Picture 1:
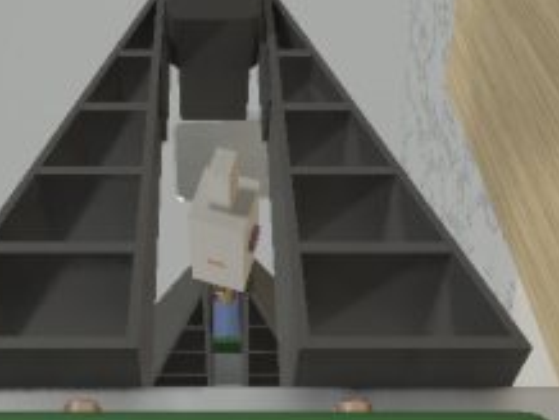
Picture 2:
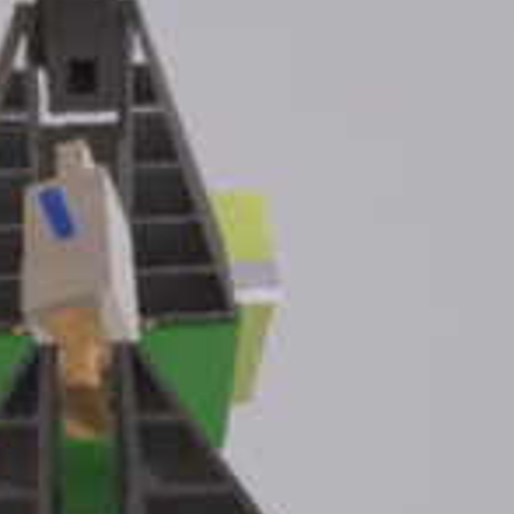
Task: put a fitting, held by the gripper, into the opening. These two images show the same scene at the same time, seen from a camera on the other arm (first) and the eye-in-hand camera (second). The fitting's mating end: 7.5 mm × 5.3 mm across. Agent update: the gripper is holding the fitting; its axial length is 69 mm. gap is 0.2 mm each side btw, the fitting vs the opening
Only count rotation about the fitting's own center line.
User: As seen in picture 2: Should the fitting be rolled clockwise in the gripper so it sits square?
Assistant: Yes

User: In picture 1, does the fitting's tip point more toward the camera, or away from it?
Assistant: Toward

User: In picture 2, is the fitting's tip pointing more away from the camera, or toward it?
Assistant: Away
